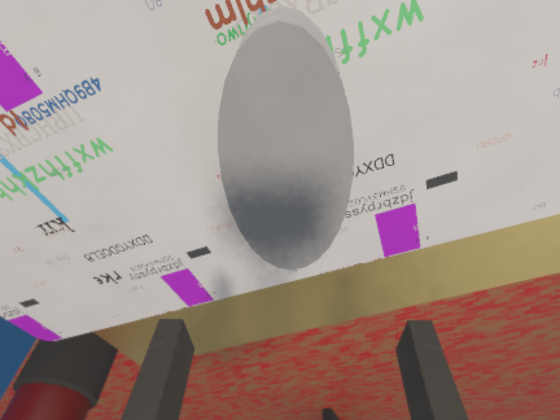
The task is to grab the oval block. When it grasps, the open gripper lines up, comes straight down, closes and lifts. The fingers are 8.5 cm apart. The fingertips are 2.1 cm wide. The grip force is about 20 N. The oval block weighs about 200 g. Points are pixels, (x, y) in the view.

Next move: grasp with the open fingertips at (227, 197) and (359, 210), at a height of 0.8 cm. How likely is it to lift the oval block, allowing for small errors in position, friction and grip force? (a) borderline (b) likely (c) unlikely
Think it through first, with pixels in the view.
Way in: clear.
The fingers overlap it by 2.2 cm from their tips.
Width at the pads: 6.6 cm
Once gripped, the pads press on it about 10° from head-on.
Weight: about 200 g
Center of mass: (287, 165), 2.9 cm horizontally from the middle of where it's gripped
The pads can hold that.
Answer: b
